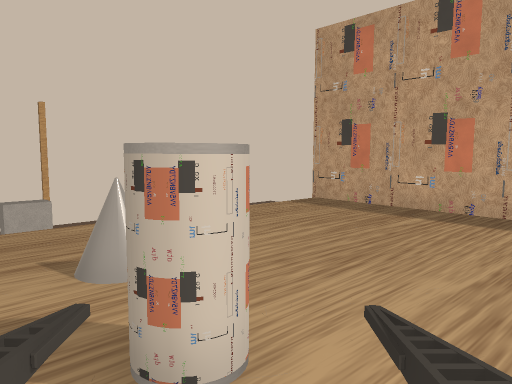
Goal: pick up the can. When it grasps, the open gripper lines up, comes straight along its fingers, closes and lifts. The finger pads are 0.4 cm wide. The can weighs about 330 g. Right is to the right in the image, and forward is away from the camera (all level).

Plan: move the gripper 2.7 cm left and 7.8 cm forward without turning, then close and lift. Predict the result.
It's held firmly, and lifts cleanly.

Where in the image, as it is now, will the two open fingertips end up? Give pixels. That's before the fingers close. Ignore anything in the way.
[101, 252] and [277, 253]

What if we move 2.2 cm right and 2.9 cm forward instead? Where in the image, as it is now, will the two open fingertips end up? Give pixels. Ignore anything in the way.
[168, 283] and [395, 284]

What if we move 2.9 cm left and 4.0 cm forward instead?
[66, 274] and [278, 275]
